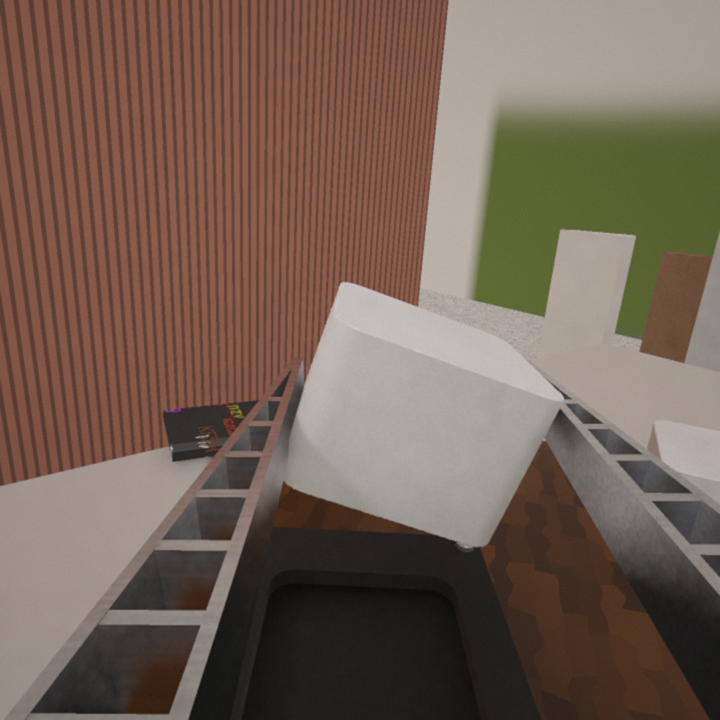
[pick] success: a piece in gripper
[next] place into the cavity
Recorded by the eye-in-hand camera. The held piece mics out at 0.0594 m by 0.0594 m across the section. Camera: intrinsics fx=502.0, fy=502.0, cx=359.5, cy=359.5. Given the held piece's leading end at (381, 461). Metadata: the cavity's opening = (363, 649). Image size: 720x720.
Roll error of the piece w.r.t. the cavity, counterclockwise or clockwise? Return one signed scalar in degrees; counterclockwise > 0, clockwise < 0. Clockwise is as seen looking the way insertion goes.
0

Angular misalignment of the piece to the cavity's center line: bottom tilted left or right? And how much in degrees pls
left, 17 deg

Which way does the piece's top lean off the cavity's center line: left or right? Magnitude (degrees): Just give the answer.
right, 17 deg

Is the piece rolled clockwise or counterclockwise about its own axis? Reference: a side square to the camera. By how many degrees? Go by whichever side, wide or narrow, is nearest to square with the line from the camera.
counterclockwise, 13 deg

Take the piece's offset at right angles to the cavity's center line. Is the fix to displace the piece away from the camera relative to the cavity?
No
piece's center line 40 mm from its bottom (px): (432, 343)
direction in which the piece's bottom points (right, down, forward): [-0.35, 0.89, 0.28]
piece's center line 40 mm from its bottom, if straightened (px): (392, 334)
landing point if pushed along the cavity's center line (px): (372, 575)
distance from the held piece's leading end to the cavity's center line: 29.0 mm
